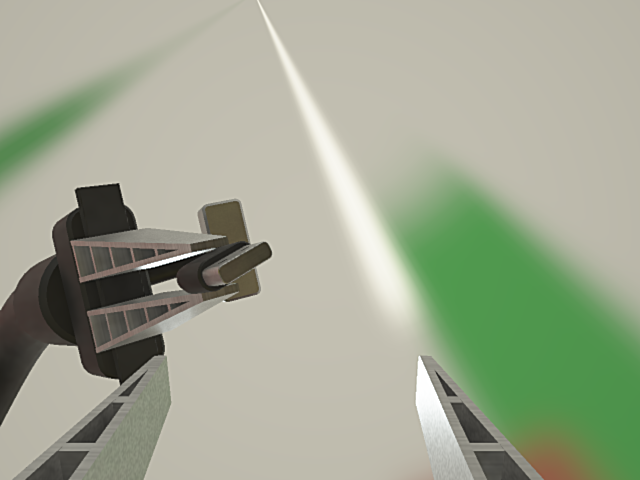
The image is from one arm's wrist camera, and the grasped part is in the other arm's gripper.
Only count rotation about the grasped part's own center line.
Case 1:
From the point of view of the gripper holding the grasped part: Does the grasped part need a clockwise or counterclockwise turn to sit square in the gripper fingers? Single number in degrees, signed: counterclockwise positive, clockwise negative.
15
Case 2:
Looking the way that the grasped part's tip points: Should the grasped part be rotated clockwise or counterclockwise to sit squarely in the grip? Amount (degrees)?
Counterclockwise, 15°
